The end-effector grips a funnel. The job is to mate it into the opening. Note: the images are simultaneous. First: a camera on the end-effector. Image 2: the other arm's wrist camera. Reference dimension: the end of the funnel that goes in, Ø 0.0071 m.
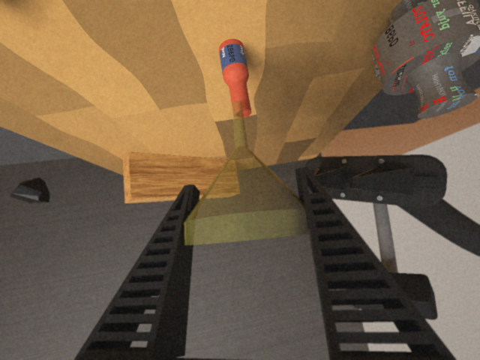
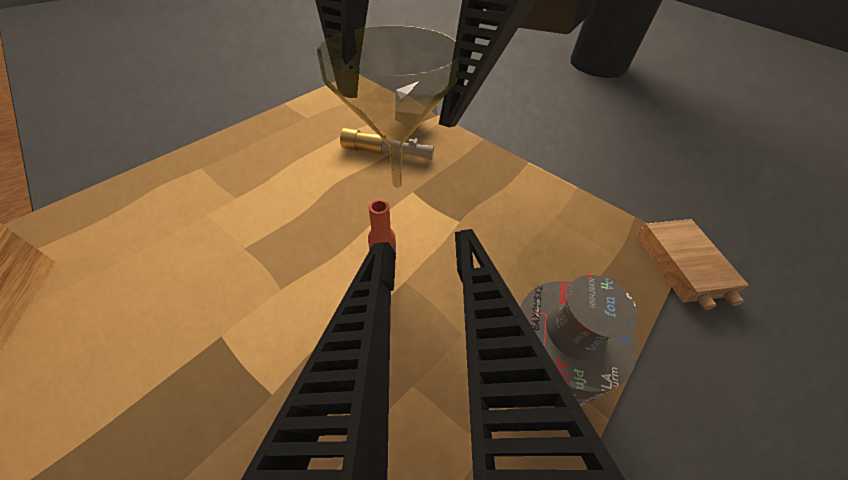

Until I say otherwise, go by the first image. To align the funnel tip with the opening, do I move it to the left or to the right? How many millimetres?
2.2 mm right
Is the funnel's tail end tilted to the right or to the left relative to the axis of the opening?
left
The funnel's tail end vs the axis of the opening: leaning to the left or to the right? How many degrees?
3.8° left
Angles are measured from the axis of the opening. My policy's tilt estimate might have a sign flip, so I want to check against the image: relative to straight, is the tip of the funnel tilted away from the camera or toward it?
The tip is tilted away from the camera.
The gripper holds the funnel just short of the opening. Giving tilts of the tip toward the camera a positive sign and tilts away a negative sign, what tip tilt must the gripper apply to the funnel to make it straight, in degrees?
+2.1°
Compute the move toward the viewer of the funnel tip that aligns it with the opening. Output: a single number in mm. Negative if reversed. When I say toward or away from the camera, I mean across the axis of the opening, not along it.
-18.5
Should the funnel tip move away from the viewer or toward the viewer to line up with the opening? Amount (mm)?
18.5 mm away
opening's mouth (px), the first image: [242, 113]
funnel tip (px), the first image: [237, 103]
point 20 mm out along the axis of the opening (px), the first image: [247, 142]
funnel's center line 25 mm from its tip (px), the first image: [241, 144]
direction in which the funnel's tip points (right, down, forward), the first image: [-0.09, -0.97, 0.24]
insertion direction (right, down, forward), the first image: [-0.16, -0.97, 0.21]
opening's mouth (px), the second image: [379, 206]
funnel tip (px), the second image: [397, 184]
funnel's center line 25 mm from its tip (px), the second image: [395, 148]
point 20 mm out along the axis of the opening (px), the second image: [376, 179]
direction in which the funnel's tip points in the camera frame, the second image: [-0.02, 0.68, 0.74]
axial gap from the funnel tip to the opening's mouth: 2.7 mm
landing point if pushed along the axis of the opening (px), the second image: [397, 188]
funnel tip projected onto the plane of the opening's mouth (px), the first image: [236, 99]
